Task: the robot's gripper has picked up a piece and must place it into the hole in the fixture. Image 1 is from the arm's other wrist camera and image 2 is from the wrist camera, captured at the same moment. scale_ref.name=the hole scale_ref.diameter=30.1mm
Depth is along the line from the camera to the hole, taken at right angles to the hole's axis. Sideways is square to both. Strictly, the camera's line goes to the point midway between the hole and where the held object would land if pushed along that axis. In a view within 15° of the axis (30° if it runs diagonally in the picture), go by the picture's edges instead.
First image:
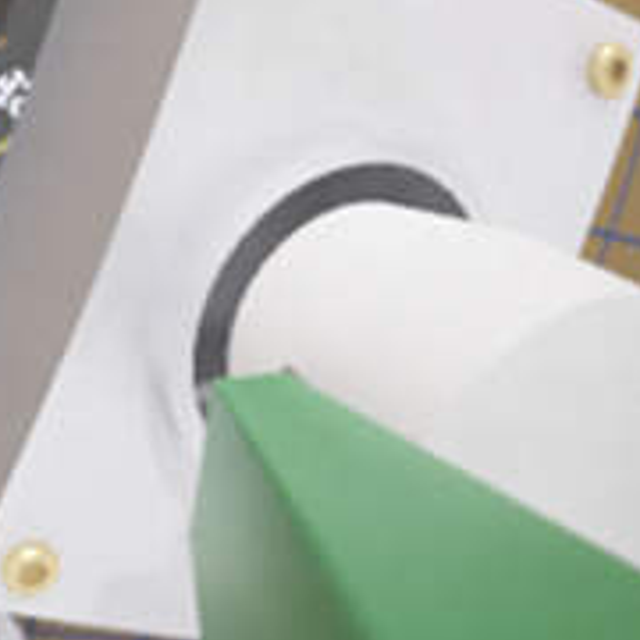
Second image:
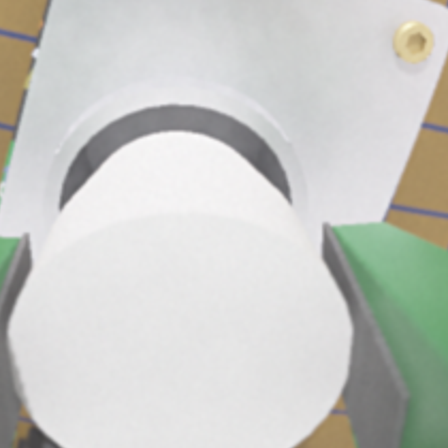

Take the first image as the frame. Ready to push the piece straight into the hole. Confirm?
Yes. It's lined up and straight, so slide it straight in.
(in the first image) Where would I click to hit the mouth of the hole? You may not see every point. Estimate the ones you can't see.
[346, 330]
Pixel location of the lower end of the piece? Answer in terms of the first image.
[346, 332]
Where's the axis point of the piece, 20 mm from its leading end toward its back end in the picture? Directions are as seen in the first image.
[471, 438]
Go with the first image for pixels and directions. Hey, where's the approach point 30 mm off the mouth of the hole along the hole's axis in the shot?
[547, 502]
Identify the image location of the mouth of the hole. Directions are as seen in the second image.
[175, 215]
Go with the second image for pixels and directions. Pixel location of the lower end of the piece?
[175, 217]
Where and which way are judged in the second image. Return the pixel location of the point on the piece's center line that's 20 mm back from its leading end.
[178, 300]
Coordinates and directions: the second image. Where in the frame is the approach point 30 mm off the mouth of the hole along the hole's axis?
[180, 356]
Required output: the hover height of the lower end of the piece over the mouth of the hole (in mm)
0.1
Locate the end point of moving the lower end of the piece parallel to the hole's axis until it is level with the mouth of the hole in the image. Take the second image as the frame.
[175, 217]
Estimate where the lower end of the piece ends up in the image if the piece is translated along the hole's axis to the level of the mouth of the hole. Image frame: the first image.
[346, 332]
